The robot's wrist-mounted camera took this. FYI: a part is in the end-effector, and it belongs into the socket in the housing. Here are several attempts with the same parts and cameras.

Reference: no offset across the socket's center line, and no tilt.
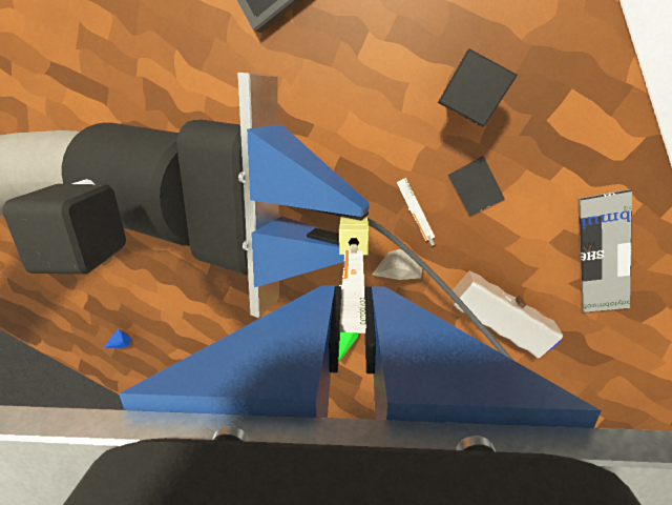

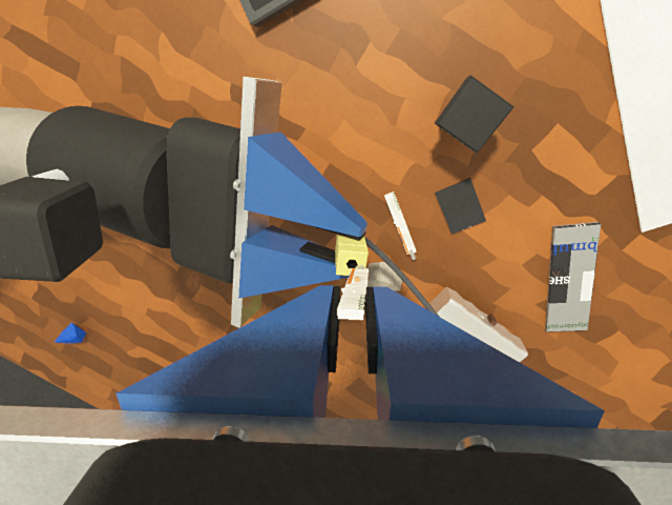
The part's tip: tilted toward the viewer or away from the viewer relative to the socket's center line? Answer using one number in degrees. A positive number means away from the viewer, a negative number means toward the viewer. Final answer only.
+16
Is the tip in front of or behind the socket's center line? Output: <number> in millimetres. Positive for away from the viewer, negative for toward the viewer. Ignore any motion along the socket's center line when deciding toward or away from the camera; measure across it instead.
+2
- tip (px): (360,268)
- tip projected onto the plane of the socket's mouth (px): (360,267)
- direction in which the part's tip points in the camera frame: [0.12, -0.18, 0.98]

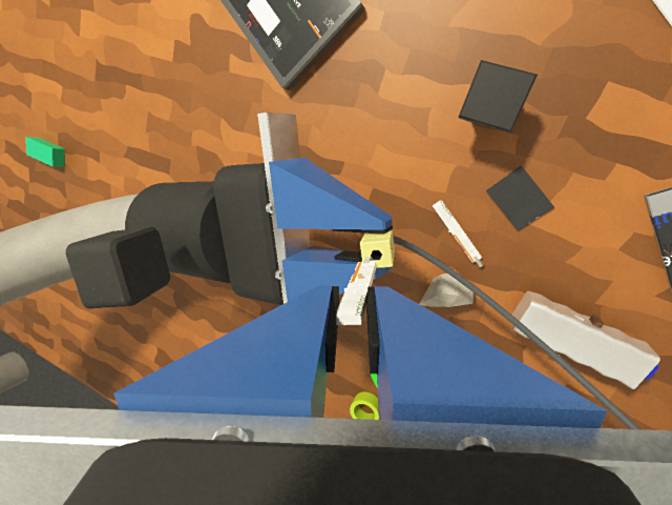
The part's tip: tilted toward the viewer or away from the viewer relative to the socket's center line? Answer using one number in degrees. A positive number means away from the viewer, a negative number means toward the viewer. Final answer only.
0
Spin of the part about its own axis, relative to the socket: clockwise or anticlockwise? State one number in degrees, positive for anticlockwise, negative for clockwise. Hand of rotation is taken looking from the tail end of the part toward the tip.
-1
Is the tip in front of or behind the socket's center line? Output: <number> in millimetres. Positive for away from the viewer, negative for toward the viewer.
+3
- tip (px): (368,260)
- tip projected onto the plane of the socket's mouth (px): (368,259)
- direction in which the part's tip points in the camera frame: [0.19, -0.27, 0.94]
